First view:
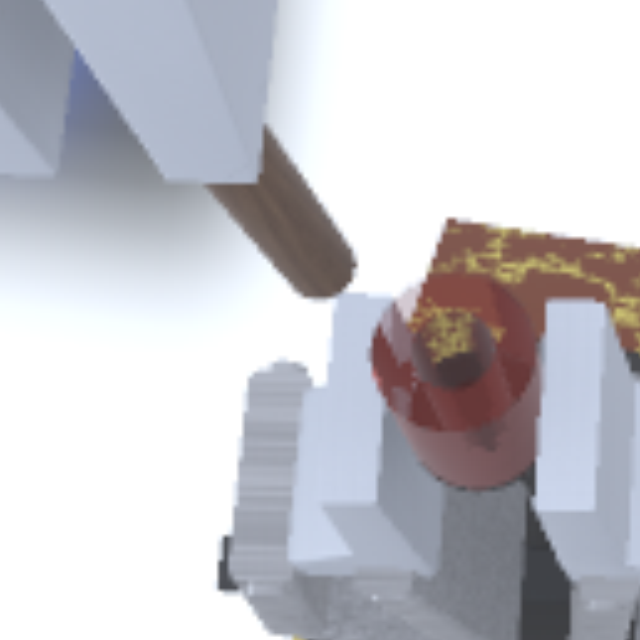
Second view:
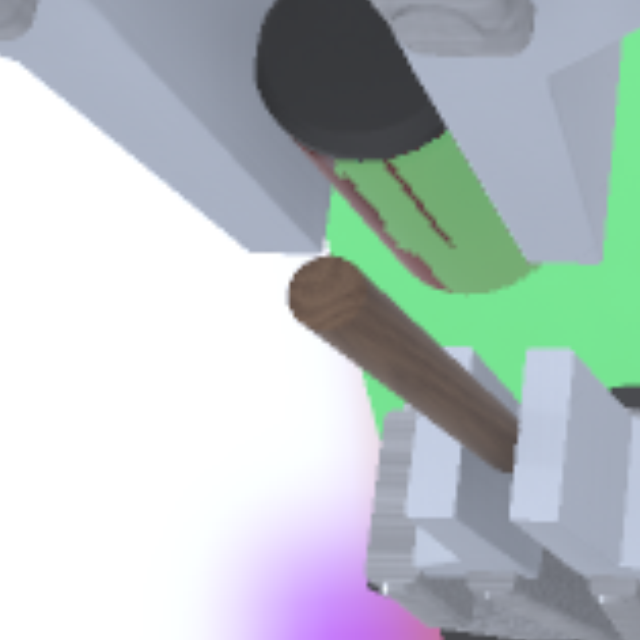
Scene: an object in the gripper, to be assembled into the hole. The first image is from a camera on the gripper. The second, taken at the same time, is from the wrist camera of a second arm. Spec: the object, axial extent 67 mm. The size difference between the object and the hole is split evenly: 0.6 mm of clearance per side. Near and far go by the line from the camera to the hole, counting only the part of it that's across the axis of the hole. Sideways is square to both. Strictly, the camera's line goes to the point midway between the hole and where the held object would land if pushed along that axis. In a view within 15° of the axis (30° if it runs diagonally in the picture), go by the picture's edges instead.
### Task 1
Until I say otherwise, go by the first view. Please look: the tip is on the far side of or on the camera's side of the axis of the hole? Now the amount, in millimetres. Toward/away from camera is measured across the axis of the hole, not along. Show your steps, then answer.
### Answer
The first view: tip at (320, 265), hole at (453, 350)
The second view: tip at (326, 293), hole at (477, 209)
Let g be the gap along the axis, d the offset away from the first view's camera, and s the offset to the right in the first view
s ≈ -7.9 mm
In the first view it looks 11.9 mm out along the axis: 0.3 g + 0.95 d + 0.07 s = 11.9
In the second view it looks -0.9 mm out along the axis: 0.47 g + 0.36 d + 0.8 s = -0.9
Solving: g = 2.0 mm, d = 12.5 mm
Final answer: 12.5 mm to the far side
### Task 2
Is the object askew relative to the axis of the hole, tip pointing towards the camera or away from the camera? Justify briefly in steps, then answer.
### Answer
Tip at (320, 265)
20 mm back along its center line: (270, 200)
If it were straight, that would be at (278, 188)
The difference has a component of 8.2 px towards the camera
At about 11.0 px/mm, that's 8.2 / 11.0 = 0.7 mm
Its back end leans asin(0.7 / 20) = 2° that way, so its tip points away from the camera
Final answer: Away
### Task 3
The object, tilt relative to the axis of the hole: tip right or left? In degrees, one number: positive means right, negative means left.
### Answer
+3
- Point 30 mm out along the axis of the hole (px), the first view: (411, 242)
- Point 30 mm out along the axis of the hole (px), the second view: (557, 325)
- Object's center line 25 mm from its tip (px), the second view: (413, 365)
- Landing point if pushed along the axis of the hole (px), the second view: (318, 284)
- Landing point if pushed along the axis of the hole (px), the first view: (324, 272)
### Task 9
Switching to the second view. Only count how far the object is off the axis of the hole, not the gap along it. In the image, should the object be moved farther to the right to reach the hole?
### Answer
Yes
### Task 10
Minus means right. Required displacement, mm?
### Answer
-13.1 mm
